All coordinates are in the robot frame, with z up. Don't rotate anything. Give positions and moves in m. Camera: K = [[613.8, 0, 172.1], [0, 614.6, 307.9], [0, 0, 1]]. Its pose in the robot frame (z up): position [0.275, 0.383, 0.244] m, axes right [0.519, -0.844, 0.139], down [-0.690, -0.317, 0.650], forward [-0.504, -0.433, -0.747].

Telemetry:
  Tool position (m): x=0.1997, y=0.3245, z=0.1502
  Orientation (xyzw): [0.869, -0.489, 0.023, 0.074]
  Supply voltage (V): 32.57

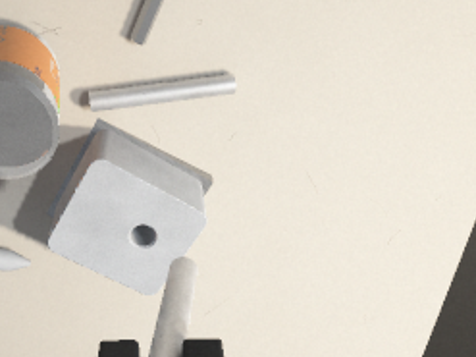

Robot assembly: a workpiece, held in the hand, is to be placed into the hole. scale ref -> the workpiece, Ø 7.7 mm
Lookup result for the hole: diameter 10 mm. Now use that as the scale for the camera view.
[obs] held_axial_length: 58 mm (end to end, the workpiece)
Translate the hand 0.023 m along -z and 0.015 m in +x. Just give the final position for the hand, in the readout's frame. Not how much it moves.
x=0.2147, y=0.3245, z=0.1272

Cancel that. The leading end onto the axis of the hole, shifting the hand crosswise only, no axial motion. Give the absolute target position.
x=0.1621, y=0.3171, z=0.1512
